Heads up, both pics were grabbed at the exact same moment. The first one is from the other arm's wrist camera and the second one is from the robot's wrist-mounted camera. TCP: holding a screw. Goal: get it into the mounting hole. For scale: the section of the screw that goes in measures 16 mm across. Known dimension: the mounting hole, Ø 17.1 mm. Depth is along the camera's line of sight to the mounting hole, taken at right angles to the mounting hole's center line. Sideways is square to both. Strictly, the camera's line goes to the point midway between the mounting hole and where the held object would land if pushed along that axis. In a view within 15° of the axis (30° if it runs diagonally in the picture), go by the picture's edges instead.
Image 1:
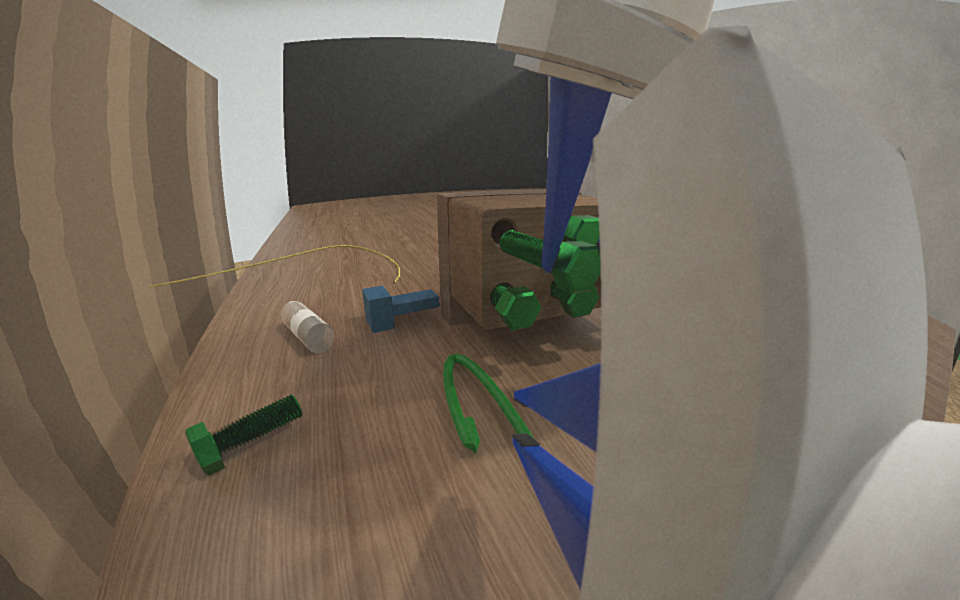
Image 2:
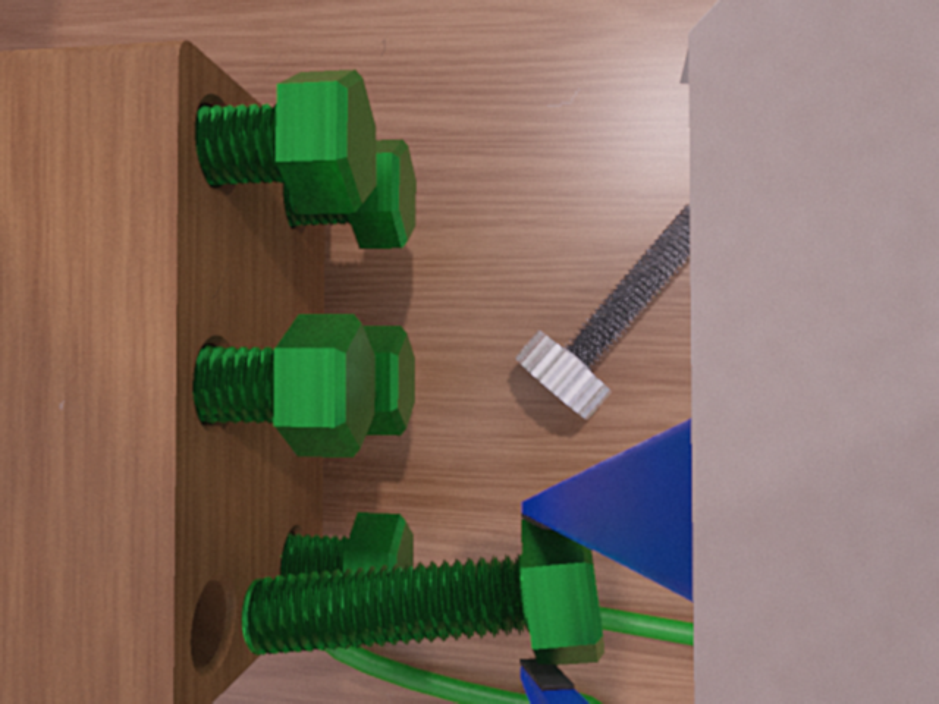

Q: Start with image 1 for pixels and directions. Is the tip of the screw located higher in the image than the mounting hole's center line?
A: No

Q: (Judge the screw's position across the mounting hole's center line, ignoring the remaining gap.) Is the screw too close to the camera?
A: No.

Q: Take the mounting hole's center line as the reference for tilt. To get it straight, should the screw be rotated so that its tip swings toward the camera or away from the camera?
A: Away from the camera

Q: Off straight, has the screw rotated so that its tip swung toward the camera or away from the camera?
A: Toward the camera

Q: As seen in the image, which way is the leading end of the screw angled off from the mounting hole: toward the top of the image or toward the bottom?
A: bottom
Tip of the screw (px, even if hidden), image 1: [509, 241]
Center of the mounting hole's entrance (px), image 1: [504, 232]
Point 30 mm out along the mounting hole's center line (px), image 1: [526, 242]
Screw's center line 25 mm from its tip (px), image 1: [532, 250]
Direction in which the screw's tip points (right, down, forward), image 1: [-0.51, -0.32, 0.80]
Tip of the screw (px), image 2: [256, 616]
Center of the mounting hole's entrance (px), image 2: [215, 623]
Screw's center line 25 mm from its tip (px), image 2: [371, 606]
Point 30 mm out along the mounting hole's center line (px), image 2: [357, 631]
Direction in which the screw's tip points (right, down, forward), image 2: [-0.98, 0.13, 0.13]
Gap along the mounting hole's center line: 7.0 mm
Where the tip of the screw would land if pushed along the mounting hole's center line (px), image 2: [225, 614]
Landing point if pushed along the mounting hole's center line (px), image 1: [504, 239]
